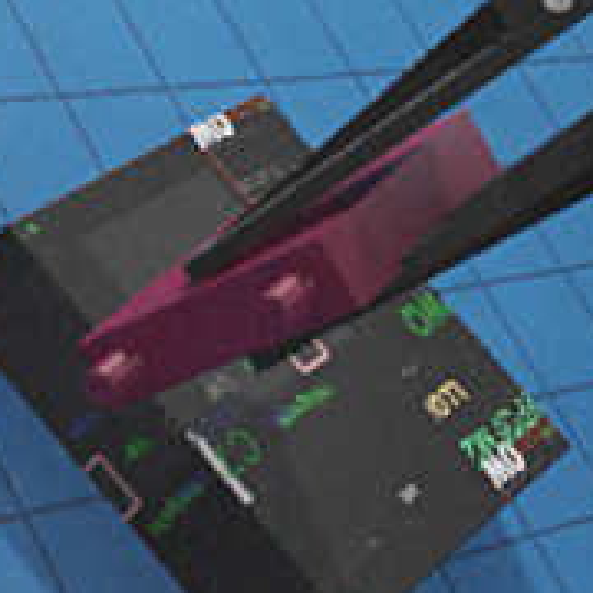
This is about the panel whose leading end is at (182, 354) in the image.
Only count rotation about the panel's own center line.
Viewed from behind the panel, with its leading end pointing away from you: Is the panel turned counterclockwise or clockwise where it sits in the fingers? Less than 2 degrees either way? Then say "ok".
Counterclockwise
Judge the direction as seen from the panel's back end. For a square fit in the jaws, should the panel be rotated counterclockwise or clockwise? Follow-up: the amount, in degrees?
Clockwise, 6 degrees
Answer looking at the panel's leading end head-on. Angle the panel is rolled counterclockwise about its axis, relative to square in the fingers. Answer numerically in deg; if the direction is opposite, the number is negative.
-6
